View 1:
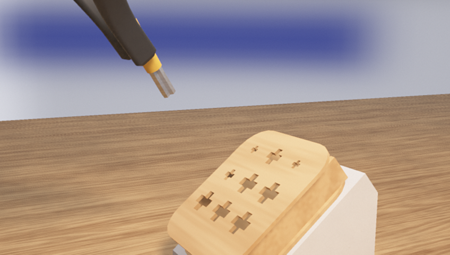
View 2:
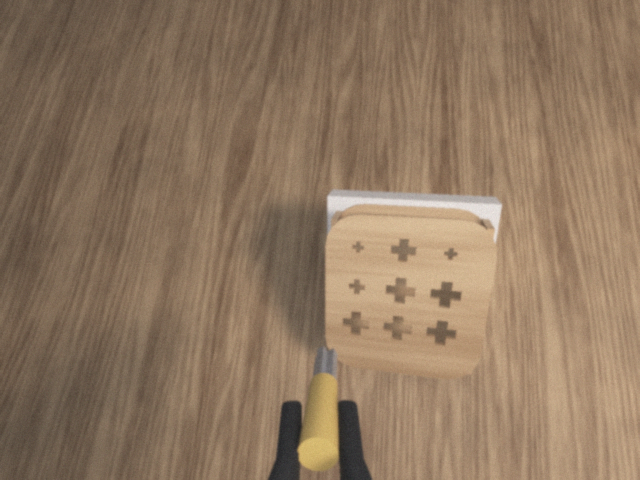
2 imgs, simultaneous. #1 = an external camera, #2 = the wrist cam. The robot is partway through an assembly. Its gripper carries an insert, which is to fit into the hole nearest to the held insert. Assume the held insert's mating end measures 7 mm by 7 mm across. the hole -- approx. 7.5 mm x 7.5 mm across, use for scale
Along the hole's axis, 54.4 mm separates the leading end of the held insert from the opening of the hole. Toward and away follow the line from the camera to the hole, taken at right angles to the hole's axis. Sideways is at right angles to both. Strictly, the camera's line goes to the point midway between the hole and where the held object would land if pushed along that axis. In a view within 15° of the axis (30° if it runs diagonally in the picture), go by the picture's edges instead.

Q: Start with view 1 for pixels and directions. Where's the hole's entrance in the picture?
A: (229, 174)

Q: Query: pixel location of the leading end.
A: (169, 93)

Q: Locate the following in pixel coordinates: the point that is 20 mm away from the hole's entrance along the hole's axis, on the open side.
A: (208, 147)

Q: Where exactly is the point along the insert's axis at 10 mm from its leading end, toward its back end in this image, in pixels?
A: (159, 77)

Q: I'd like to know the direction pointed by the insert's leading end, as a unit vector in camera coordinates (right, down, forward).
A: [0.42, 0.75, 0.52]

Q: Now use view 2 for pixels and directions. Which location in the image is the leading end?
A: (326, 355)

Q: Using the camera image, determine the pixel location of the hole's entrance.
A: (356, 286)

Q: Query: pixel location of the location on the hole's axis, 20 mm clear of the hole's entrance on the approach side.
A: (350, 309)

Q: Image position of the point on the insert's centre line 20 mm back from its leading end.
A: (322, 395)

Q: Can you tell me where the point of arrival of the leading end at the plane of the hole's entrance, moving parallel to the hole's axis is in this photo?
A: (349, 281)

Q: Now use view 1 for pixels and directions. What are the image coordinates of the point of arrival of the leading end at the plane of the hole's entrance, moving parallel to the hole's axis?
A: (229, 169)

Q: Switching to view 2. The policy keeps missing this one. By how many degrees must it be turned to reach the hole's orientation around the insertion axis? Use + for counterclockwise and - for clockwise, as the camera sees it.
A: -32°

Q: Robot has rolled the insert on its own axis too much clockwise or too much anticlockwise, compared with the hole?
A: anticlockwise

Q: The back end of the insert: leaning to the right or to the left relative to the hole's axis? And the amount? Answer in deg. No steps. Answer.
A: 7° right

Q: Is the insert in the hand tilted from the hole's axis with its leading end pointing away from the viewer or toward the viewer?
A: Away

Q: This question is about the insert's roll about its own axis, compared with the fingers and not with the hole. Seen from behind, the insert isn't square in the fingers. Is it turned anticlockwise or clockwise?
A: anticlockwise

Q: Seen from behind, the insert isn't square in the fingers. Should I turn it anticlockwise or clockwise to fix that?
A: clockwise

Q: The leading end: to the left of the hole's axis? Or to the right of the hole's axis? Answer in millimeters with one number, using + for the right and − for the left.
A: -3.7

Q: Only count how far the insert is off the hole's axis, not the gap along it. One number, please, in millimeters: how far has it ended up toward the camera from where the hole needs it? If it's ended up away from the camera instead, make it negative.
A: +1.7 mm

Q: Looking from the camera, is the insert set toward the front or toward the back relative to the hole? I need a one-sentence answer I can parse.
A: It is set toward the front.

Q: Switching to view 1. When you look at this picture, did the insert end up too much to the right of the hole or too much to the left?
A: right
